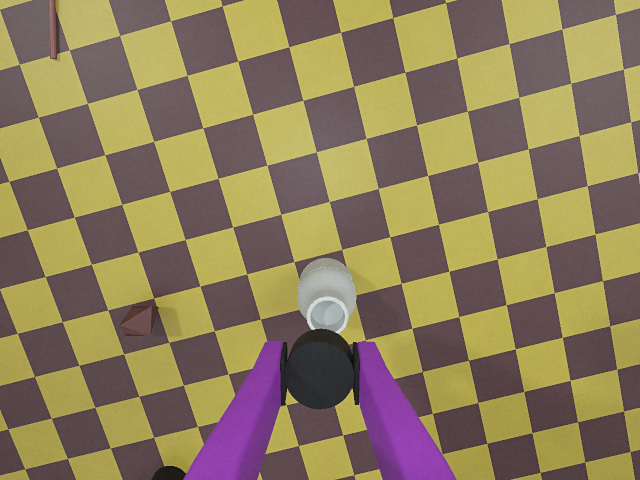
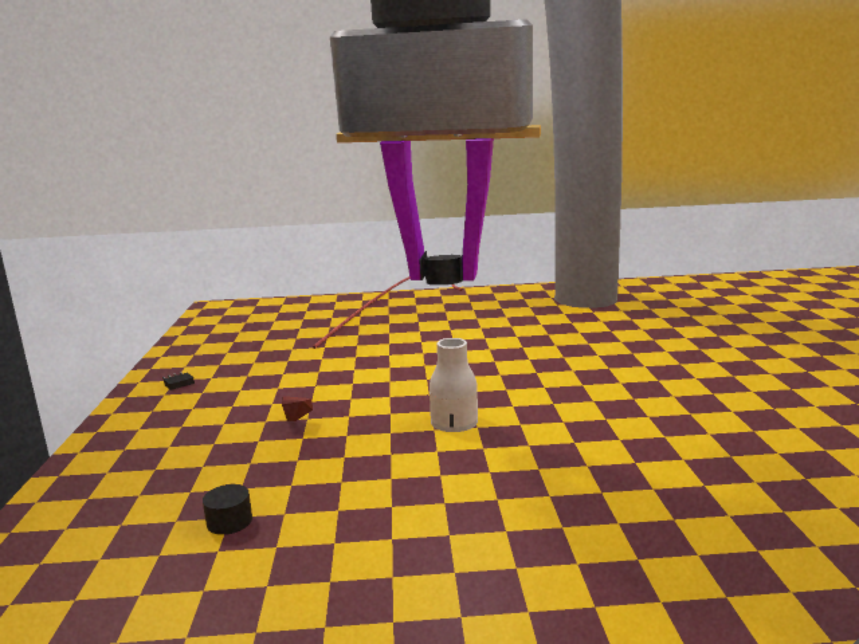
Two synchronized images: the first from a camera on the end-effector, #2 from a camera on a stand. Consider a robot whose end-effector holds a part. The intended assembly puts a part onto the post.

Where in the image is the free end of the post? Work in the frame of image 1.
x=327, y=317
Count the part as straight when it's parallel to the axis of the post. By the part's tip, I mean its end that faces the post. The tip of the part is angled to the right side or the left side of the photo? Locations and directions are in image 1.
It is angled to the right side.
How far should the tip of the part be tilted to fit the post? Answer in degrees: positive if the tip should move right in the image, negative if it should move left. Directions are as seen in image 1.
-3°
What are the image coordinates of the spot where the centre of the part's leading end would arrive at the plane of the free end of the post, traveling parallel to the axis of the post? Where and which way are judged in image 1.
x=320, y=320
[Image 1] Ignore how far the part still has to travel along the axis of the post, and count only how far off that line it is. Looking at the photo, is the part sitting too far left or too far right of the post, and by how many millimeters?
Too far left, 3.4 mm
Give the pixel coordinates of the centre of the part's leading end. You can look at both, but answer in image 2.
x=444, y=281
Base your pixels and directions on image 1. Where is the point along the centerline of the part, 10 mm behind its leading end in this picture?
x=320, y=368
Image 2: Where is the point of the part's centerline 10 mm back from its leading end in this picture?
x=443, y=267
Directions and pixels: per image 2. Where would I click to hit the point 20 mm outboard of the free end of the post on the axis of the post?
x=451, y=316
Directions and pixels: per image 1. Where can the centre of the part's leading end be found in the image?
x=321, y=359
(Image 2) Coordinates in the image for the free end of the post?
x=451, y=342
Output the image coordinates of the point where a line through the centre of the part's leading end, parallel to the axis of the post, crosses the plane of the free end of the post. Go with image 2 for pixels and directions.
x=446, y=343
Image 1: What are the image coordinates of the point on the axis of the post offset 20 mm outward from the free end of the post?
x=328, y=331
